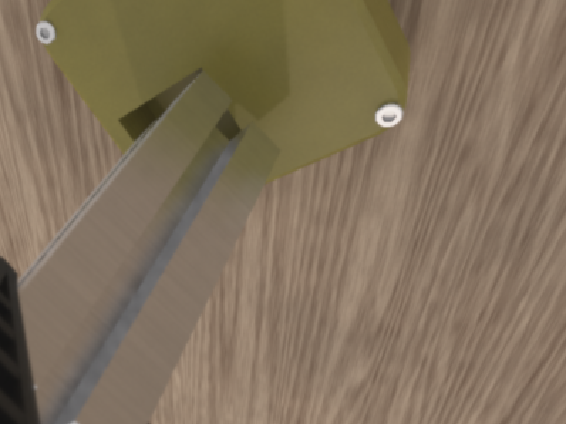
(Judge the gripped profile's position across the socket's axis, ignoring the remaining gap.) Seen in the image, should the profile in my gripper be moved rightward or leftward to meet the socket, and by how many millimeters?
Leftward, 6 mm
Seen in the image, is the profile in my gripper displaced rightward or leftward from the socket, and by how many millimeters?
Rightward, 6 mm
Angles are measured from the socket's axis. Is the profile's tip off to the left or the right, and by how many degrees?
The right, 5°
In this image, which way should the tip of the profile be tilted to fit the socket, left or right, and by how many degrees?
Left, 5 degrees
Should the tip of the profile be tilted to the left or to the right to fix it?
The tip should be tilted to the left.
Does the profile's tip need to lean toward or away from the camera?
It needs to lean toward the camera.
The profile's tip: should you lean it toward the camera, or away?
toward
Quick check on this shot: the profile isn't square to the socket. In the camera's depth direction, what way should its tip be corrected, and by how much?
Toward the camera, 3°
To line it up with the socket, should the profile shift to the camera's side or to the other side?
the other side
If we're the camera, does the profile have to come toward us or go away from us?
away from us
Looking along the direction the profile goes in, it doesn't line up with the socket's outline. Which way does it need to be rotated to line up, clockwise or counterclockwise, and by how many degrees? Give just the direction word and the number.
clockwise 14
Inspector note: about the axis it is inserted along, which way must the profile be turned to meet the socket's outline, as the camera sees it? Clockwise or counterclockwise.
clockwise
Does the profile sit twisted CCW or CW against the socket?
It sits twisted 14° CCW.
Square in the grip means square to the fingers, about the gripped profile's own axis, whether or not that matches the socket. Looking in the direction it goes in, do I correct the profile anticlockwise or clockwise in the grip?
clockwise
